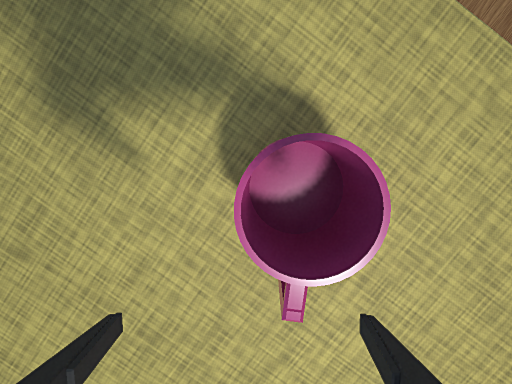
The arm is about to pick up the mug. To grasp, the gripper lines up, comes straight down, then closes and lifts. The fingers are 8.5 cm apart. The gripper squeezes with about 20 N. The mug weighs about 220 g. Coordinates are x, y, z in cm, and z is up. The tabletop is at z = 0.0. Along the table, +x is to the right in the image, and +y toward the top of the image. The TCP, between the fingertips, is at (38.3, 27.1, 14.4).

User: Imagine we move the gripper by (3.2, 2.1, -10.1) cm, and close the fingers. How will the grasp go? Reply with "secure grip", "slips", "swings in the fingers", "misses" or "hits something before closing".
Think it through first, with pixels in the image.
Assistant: Open fingertips: (235, 210) and (367, 209)
Their height above the table: 4.3 cm
Way in: clear.
The fingers overlap it by 4.9 cm from their tips.
Width at the pads: 7.5 cm
Once gripped, the pads press on it about 10° from head-on.
Weight: about 220 g
Center of mass: (299, 205), 0.3 cm horizontally from the middle of where it's gripped
The pads can hold that.
Answer: secure grip

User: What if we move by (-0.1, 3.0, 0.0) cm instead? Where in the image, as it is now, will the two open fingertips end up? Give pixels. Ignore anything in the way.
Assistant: (114, 242) and (359, 241)
